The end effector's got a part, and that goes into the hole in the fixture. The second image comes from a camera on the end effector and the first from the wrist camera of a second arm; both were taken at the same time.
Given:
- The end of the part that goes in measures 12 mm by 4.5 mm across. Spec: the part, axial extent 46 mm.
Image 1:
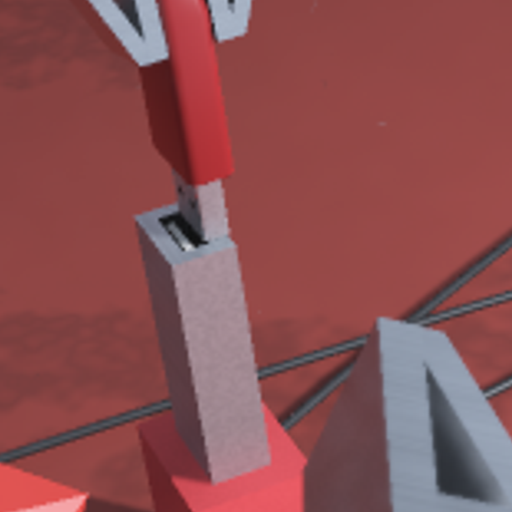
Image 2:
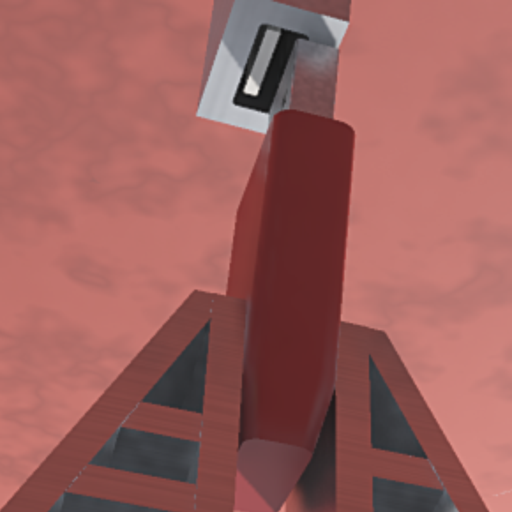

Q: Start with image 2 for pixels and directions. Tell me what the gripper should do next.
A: Shift the part 0.0036 m left and 0.0007 m towards the camera. Then slide it straight in.
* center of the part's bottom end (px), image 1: [204, 223]
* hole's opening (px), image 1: [183, 230]
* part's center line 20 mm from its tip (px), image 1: [185, 116]
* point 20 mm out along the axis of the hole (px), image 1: [164, 124]
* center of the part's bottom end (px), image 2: [303, 81]
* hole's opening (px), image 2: [269, 71]
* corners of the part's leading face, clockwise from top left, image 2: [297, 35], [340, 47], [309, 123], [268, 113]
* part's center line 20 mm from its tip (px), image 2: [287, 237]
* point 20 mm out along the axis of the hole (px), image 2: [250, 226]
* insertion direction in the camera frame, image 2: [0.07, -0.87, 0.50]
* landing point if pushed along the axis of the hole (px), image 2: [303, 80]
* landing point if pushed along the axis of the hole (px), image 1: [204, 223]
